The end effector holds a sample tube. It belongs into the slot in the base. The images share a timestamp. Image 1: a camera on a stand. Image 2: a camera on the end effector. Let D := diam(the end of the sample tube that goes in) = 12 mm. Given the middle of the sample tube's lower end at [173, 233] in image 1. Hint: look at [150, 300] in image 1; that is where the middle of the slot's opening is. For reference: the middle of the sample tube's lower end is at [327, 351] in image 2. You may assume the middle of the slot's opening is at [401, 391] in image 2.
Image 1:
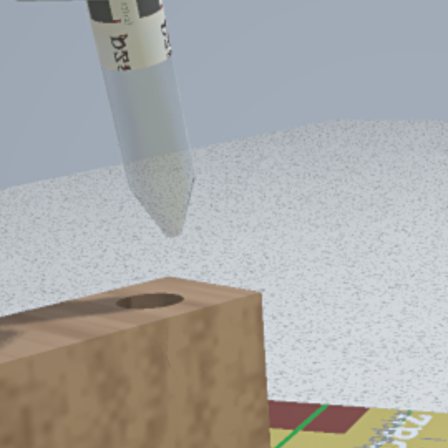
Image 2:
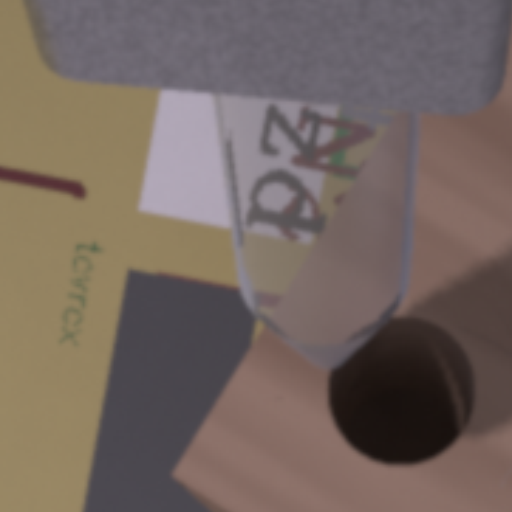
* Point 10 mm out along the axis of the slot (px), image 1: [145, 248]
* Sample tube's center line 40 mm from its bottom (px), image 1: [128, 22]
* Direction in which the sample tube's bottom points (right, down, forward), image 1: [0.08, 0.84, 0.53]
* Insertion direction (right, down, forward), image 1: [0.03, 0.97, 0.24]
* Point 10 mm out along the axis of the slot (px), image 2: [401, 365]
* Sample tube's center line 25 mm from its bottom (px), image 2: [319, 126]
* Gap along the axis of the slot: 13 mm
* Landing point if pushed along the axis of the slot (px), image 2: [334, 386]
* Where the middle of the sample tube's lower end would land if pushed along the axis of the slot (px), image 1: [178, 301]
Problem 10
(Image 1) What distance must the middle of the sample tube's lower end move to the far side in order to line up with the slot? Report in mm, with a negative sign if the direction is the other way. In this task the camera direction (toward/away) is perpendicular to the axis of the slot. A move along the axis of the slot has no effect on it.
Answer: 2
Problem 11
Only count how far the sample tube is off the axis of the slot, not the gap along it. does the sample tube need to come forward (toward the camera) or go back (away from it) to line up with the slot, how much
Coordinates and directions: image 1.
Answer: back, 2 mm
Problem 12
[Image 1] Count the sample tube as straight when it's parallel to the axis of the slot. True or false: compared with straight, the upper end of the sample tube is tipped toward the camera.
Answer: True
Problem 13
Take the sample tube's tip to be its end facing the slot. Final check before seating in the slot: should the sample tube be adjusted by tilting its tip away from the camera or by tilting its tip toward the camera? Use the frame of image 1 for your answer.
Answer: It should be adjusted by tilting its tip 17° toward the camera.
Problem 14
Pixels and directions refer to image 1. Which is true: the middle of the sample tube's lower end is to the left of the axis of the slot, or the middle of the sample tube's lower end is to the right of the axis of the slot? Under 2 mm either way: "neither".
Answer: Right
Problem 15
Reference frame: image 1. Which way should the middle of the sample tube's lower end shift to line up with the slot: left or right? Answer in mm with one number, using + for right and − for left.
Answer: -5
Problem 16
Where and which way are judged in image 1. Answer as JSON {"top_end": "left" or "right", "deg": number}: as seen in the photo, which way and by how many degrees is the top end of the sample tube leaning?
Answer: {"top_end": "left", "deg": 7}
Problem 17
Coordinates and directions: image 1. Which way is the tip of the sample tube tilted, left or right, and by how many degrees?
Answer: Right, 7 degrees
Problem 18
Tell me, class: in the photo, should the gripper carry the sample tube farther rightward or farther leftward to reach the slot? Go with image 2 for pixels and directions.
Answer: It should carry it farther rightward.
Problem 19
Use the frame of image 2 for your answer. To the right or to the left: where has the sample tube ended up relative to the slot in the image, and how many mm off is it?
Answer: To the left, 6 mm
